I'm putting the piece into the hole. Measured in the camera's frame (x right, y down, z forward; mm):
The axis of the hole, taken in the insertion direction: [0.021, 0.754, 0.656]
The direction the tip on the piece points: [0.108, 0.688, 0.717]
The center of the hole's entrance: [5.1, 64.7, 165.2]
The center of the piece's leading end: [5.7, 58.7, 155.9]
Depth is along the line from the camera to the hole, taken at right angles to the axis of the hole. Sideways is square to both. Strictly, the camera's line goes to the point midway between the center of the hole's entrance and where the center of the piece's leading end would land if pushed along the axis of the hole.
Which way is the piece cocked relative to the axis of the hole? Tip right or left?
Right
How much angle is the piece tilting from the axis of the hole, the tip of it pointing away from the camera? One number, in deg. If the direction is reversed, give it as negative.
+5
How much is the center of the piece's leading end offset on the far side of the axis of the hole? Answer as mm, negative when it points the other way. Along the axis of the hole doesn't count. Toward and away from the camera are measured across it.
-3.0
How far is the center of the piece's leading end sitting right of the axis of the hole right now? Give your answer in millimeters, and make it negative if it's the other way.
+0.9
